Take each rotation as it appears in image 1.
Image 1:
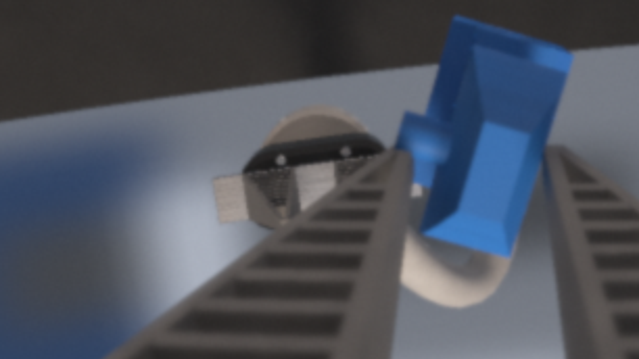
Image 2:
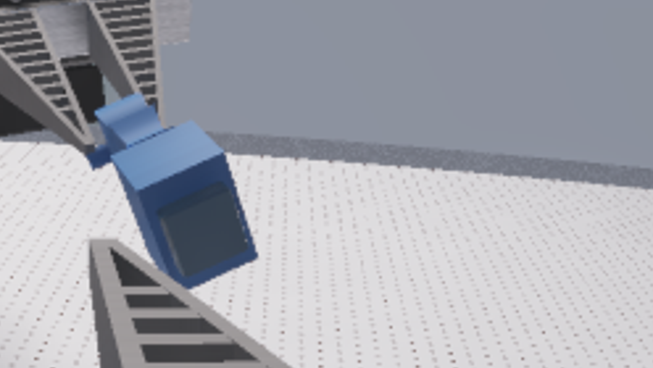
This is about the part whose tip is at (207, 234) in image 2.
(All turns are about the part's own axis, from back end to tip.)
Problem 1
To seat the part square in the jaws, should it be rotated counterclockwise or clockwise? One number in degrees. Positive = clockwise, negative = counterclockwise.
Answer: -16
